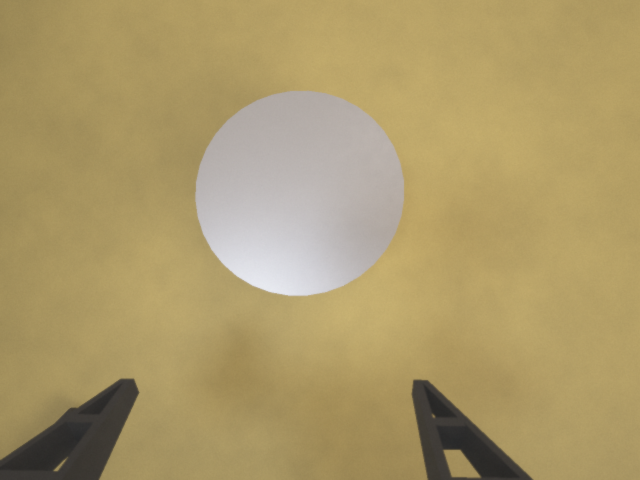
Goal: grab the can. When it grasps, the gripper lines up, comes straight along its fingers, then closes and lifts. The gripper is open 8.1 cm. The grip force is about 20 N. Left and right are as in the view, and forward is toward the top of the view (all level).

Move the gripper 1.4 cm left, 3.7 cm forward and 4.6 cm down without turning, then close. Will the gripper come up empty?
Yes

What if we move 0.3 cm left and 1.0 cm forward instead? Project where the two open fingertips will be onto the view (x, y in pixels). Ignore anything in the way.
(127, 351) and (400, 351)

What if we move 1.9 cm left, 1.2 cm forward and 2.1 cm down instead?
(117, 335) and (343, 334)

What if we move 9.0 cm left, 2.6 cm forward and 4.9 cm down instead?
(2, 293) and (180, 292)

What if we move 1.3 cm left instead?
(93, 384) and (366, 386)

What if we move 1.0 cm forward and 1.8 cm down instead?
(166, 341) and (400, 341)

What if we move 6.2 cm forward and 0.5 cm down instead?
(155, 185) and (403, 181)

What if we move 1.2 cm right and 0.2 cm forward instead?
(178, 380) and (455, 381)

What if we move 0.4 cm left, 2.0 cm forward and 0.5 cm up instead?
(116, 317) and (398, 316)
